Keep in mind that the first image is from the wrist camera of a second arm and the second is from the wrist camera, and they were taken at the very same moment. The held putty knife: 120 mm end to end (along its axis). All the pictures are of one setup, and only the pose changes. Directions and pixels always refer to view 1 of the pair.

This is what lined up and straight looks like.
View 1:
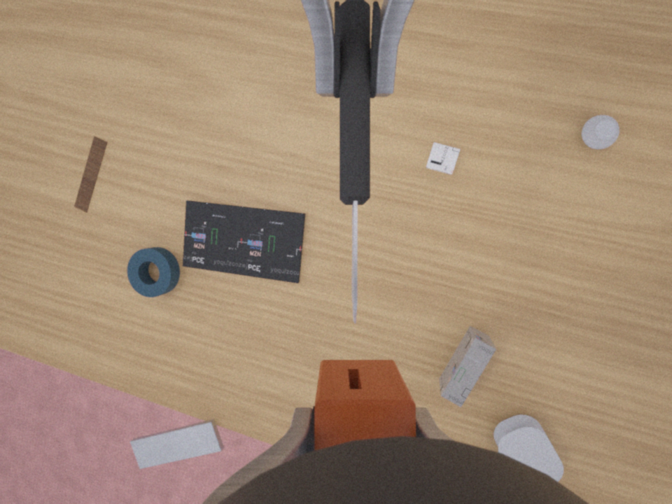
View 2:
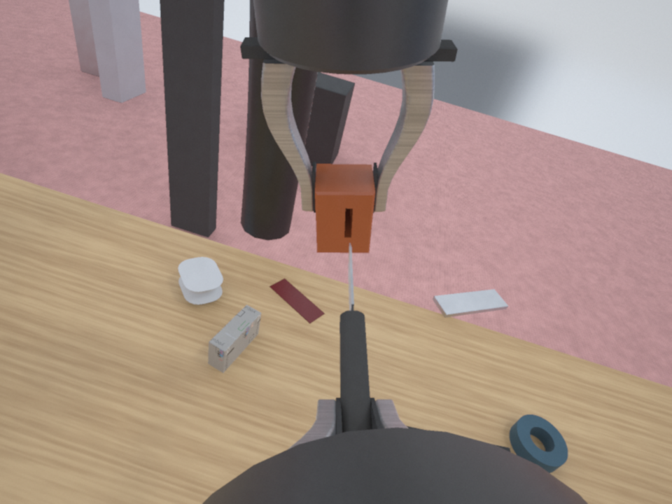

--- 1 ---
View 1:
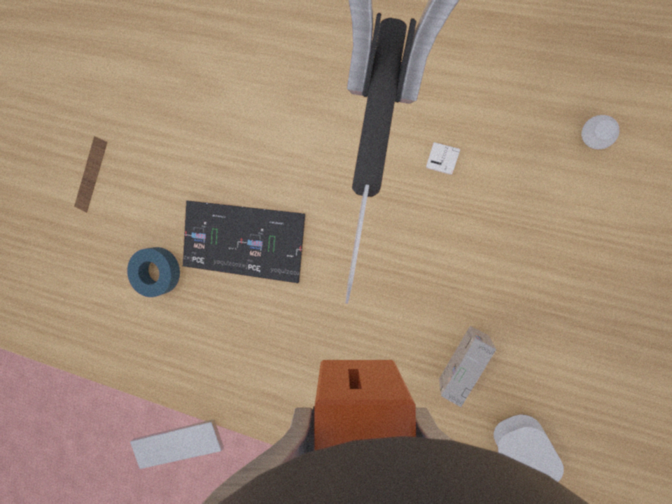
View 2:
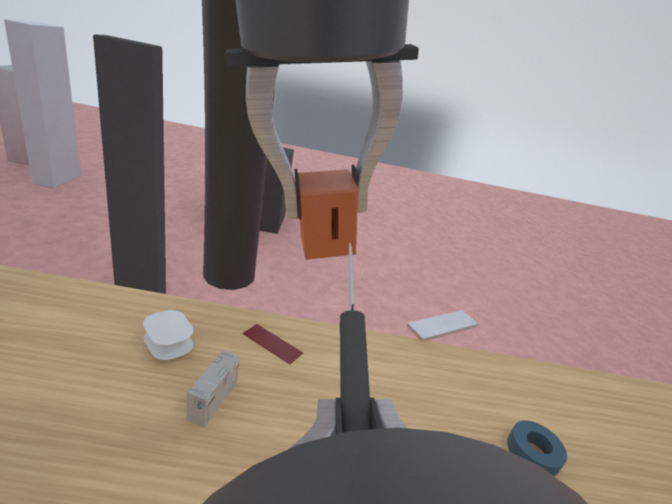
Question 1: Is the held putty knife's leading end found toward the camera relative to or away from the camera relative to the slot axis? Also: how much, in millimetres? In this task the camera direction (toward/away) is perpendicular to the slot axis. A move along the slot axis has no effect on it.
Toward, 0.3 mm
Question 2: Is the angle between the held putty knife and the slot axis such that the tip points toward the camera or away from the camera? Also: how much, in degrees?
Toward, 10 degrees
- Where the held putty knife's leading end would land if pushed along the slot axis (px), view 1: (346, 378)
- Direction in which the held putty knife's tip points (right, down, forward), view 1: [-0.17, 0.97, -0.16]
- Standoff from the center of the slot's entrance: 28.9 mm

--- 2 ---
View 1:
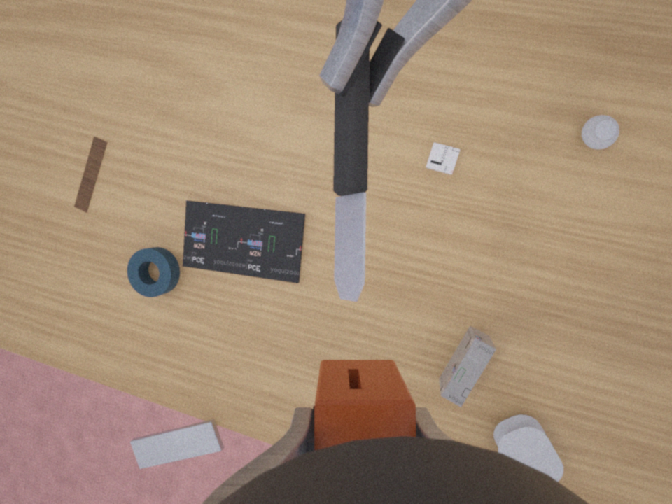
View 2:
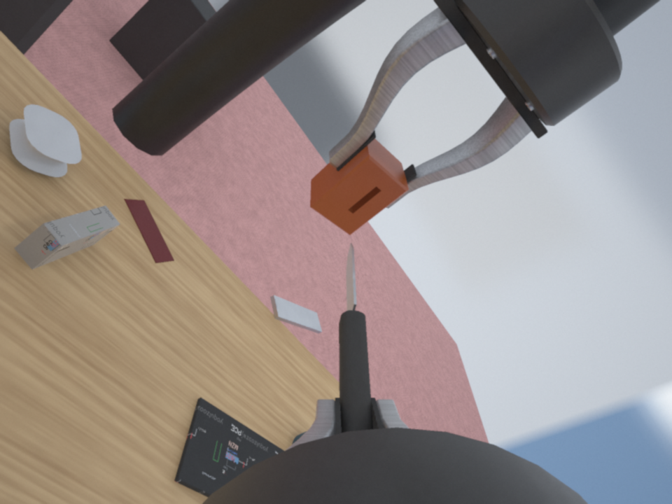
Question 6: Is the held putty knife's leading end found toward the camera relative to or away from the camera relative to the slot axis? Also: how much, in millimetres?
Away, 15.8 mm
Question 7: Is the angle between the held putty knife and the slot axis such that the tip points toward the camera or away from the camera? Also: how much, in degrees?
Toward, 1 degree
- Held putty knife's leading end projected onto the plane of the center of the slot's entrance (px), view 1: (348, 365)
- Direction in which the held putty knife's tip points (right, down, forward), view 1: [-0.02, 1.00, -0.01]
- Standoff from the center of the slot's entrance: 27.9 mm

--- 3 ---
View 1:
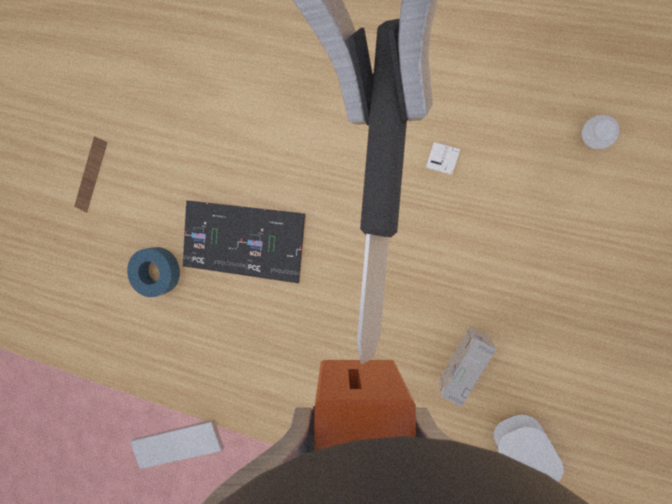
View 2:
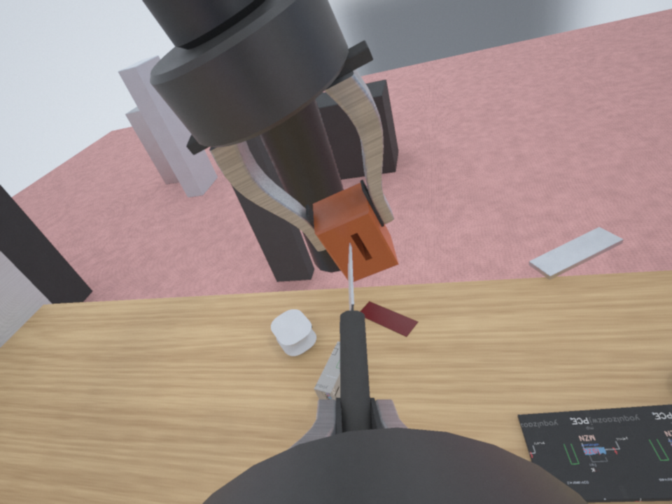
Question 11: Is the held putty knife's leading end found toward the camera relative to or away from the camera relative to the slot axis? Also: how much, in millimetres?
Toward, 9.9 mm
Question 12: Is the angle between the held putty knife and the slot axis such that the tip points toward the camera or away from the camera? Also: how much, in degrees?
Toward, 1 degree
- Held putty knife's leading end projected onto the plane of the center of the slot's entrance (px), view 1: (367, 387)
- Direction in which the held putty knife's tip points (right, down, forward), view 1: [-0.09, 1.00, 0.00]
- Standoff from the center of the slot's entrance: 9.9 mm
